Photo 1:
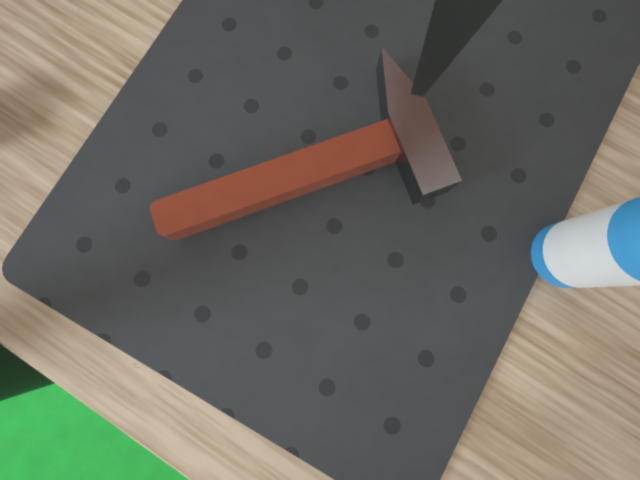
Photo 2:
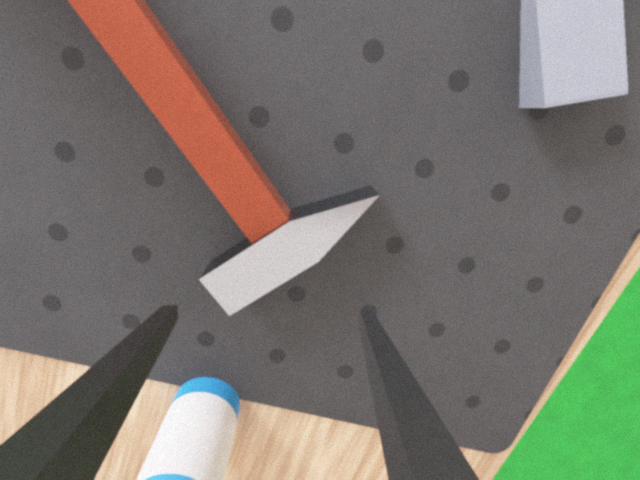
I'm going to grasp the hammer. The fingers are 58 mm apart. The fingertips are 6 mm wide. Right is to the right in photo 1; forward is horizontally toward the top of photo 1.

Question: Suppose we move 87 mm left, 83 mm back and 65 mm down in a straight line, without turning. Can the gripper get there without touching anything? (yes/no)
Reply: yes
